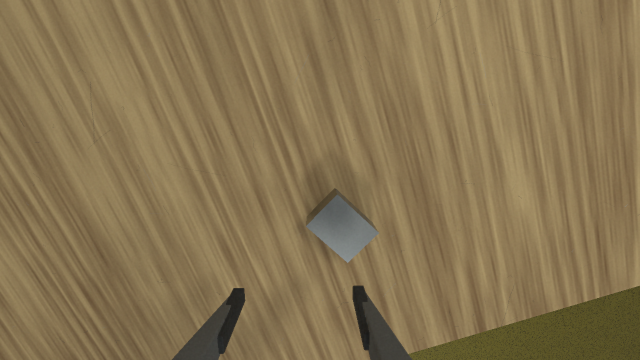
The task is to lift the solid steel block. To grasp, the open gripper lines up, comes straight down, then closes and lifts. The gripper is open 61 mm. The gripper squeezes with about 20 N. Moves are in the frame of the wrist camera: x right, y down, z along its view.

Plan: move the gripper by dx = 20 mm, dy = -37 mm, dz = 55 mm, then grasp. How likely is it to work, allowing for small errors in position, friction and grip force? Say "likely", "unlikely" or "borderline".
unlikely

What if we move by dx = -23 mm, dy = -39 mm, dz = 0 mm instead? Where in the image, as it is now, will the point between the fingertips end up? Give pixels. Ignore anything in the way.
(258, 225)

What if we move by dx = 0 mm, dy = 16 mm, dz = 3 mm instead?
(299, 319)

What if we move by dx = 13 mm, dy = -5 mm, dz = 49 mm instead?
(320, 257)

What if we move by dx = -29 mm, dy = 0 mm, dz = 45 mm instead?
(265, 265)

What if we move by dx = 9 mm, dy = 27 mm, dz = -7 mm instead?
(314, 348)

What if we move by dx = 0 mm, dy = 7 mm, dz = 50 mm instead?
(304, 272)
